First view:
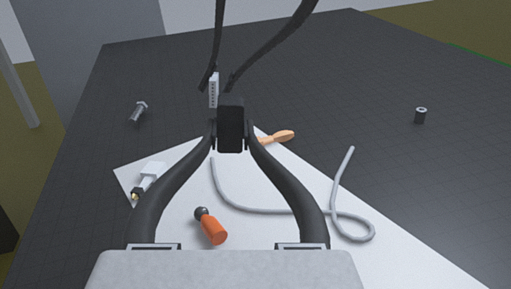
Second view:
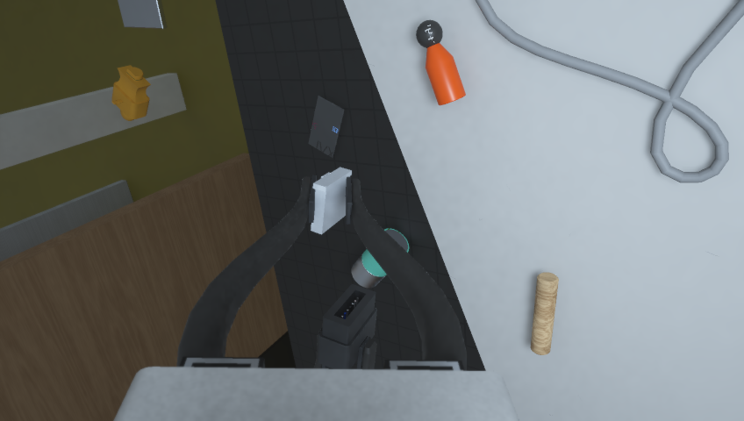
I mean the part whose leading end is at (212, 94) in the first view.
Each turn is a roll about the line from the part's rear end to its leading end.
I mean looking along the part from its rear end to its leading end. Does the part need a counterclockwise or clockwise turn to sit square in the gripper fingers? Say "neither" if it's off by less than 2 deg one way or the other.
counterclockwise

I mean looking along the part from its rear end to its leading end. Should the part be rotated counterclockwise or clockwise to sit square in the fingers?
counterclockwise
